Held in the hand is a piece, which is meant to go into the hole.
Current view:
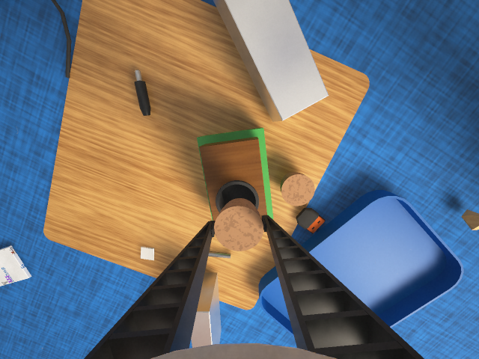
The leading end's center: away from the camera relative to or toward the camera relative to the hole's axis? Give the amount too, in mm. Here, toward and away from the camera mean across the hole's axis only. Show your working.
Leading end at [239, 214], hole at [237, 202]
Gap along the axis ≈ 17.9 mm
Pushed straight in, it lands at [240, 206]
Its miss has a component of 3.4 px away from the camera
Scale that way ≈ 1.07 px/mm
Offset = 3.4 / 1.07 = 3.2 mm
Final answer: away, 3.2 mm

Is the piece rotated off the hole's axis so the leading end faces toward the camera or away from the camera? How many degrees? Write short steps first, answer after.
If it were straight, the piece would be seen about 24° from end-on
It's seen about 24° from end-on
Its tail end leans 24 - 24 = 0°
Final answer: 0°

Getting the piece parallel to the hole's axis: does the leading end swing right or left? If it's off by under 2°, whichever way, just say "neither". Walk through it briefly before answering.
Leading end at [239, 214]
20 mm back along its center line: [238, 226]
If it were straight, that would be at [238, 226]
The difference has a component of 0.0 px right
At about 1.42 px/mm, that's 0.0 / 1.42 = 0.0 mm
Its tail end leans asin(0.0 / 20) = 0° that way
Final answer: neither
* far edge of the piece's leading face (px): [238, 229]
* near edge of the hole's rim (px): [239, 184]
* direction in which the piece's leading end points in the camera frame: [0.04, -0.25, 0.97]
